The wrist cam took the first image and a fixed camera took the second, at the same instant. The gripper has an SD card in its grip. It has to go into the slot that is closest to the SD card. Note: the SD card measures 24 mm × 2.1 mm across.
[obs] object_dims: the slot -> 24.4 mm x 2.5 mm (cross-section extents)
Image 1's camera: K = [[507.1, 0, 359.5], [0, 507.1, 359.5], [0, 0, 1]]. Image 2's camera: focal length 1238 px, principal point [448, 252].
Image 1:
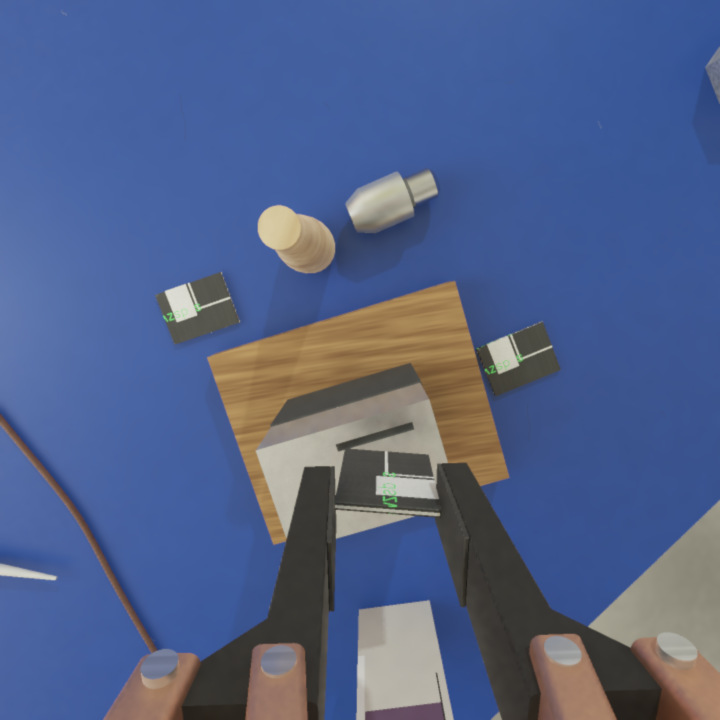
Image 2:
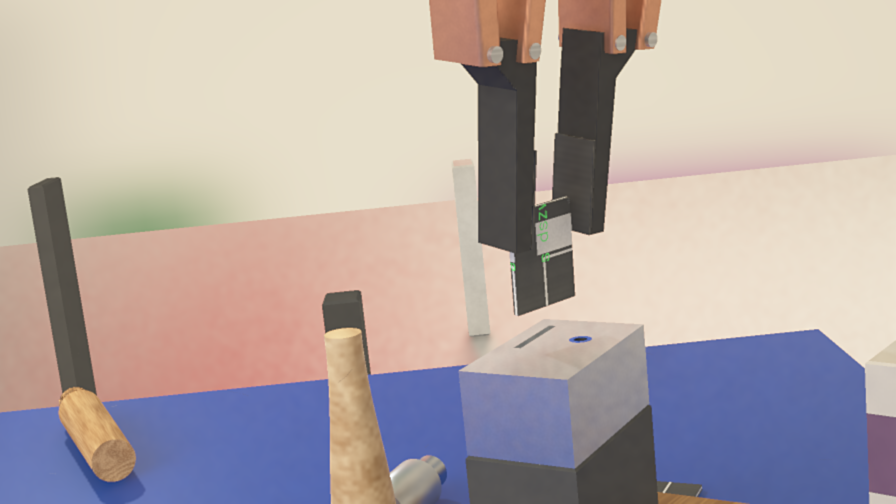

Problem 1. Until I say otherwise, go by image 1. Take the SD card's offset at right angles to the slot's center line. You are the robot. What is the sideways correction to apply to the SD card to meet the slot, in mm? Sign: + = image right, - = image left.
-2.9 mm

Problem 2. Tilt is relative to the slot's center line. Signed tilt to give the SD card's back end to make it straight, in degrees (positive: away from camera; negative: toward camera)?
-3°

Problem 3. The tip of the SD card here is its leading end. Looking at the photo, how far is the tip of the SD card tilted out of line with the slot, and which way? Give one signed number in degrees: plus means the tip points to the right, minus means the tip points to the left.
2°

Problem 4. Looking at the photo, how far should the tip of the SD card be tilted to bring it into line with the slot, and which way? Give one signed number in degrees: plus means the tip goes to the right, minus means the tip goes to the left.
-2°

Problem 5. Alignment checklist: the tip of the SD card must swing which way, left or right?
left

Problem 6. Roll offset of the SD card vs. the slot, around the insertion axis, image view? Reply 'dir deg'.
cw 21

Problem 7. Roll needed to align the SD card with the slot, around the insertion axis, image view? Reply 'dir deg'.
ccw 21

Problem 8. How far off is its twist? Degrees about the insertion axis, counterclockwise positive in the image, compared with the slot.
-21

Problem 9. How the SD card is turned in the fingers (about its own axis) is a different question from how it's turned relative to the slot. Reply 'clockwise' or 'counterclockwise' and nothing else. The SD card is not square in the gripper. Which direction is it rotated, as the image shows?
clockwise

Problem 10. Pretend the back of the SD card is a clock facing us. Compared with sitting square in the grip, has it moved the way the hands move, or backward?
It has moved the way the hands move, 4°.

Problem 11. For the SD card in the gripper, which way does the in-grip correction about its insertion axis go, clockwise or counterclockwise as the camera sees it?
counterclockwise

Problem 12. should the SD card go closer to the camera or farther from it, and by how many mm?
closer to the camera, 2.6 mm

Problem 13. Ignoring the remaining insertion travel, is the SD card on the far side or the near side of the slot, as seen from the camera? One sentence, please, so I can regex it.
It is on the far side.
